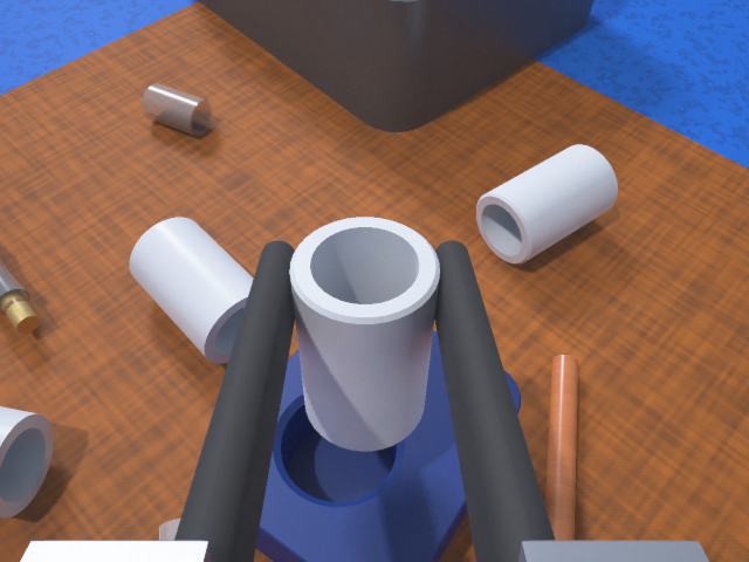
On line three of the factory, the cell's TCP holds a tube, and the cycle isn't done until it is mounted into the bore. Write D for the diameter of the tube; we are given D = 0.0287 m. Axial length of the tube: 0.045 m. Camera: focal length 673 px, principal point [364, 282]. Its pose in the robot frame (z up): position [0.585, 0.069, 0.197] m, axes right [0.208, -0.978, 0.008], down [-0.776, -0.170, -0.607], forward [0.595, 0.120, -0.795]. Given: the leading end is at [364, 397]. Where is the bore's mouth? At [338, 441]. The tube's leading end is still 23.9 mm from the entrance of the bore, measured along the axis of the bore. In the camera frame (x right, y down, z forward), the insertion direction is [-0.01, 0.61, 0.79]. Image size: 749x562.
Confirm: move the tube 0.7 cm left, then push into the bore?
Not yet. Swing the tube's top 6.1° towards the camera, pivoting on its leading end. Then make that move, and push it straight in.
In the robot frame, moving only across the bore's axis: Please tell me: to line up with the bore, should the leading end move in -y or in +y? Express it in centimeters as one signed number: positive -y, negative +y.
-0.7
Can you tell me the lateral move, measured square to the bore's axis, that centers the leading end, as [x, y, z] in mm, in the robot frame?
[-2.0, 6.5, 0.0]
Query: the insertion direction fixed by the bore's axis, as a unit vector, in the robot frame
[0.00, 0.00, -1.00]
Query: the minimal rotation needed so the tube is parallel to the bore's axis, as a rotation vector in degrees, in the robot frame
[2, -6, 0]
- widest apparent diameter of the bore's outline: 117 px
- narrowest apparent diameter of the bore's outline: 109 px
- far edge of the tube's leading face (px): [363, 349]
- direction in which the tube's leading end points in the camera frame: [0.00, 0.69, 0.73]
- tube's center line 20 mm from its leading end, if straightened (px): [365, 353]
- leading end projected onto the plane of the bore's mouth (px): [364, 439]
